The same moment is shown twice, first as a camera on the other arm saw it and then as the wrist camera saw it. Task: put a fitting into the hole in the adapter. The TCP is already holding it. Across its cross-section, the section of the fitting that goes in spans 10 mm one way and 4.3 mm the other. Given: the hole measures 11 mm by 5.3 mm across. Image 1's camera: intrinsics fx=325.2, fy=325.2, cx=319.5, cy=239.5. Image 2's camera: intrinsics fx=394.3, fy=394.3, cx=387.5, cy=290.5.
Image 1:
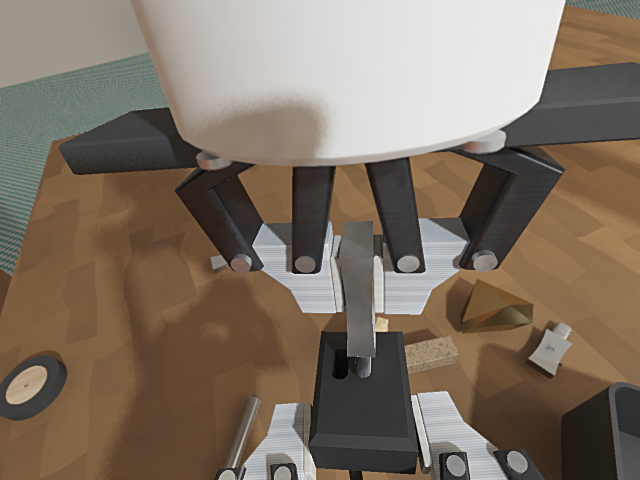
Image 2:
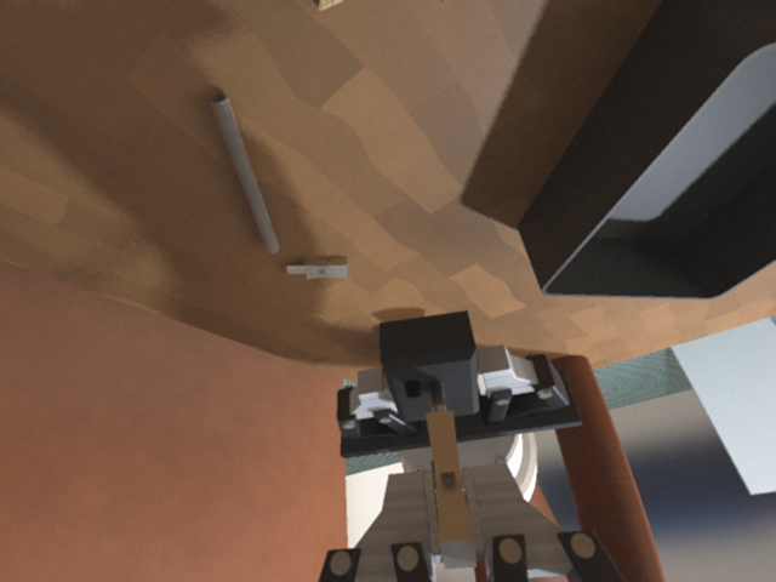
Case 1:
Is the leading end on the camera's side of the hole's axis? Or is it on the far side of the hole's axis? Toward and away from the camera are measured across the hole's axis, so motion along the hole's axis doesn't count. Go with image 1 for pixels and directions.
camera's side

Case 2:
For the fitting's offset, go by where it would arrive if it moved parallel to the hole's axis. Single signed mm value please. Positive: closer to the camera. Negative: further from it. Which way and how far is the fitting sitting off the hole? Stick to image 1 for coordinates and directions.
1
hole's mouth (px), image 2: (412, 389)
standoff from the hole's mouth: 1 mm
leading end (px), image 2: (436, 389)
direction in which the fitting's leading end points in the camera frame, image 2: [-0.02, -0.63, 0.78]
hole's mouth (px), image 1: (340, 363)
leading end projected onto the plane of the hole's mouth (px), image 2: (436, 387)

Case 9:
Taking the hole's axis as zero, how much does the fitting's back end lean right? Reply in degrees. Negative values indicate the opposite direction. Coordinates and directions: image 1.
1
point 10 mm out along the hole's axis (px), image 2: (415, 418)

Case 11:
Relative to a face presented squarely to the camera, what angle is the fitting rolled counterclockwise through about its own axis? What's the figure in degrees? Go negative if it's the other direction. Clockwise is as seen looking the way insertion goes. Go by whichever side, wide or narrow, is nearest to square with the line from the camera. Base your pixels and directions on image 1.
-3
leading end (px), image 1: (363, 364)
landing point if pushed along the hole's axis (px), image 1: (363, 365)
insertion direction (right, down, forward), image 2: [-0.03, -0.70, 0.71]
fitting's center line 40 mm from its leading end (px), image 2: (455, 528)
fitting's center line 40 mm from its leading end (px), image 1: (358, 257)
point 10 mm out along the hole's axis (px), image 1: (337, 343)

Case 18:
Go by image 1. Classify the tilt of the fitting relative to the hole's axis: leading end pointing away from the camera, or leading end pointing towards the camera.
towards

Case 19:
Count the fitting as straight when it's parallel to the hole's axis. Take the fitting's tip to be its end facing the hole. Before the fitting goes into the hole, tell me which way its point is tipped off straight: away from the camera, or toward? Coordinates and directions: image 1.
Toward

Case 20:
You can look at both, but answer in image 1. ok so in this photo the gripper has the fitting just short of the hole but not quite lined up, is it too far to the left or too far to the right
too far to the right

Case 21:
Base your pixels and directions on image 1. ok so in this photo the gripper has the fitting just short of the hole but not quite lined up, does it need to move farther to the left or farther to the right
farther to the left

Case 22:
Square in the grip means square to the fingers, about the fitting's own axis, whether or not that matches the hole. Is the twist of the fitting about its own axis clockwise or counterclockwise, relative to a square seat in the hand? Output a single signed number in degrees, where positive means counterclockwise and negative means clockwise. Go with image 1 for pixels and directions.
0
